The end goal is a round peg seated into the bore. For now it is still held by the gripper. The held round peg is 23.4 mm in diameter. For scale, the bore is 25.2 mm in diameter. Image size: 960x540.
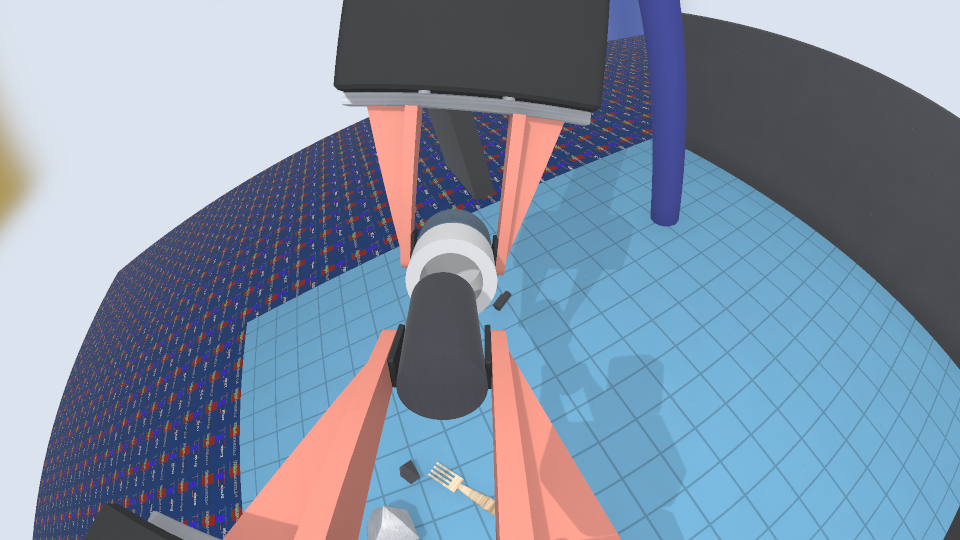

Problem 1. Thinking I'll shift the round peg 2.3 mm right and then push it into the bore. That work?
No. Swing the round peg's back end 3° left, pivoting on its tip. Then make that move, and slide it straight in.
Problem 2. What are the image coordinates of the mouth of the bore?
[451, 282]
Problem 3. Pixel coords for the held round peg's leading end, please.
[443, 301]
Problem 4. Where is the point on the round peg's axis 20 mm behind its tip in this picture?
[442, 333]
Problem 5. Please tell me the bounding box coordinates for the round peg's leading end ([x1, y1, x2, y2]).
[410, 272, 475, 328]
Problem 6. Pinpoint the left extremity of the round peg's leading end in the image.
[410, 299]
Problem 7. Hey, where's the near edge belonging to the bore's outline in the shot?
[454, 253]
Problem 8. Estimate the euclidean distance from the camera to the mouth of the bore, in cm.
14.5 cm
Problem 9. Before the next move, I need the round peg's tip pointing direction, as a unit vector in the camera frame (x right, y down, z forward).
[-0.08, -0.42, 0.91]
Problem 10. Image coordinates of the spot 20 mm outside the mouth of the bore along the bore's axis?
[449, 308]
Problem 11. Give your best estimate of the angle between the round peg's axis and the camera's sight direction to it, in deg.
30
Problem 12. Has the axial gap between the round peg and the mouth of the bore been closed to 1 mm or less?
no
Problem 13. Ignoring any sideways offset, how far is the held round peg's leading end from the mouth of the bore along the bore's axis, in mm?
15.1 mm
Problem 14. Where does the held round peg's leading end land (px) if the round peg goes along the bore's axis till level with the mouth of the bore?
[445, 282]
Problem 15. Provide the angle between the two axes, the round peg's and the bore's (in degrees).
3
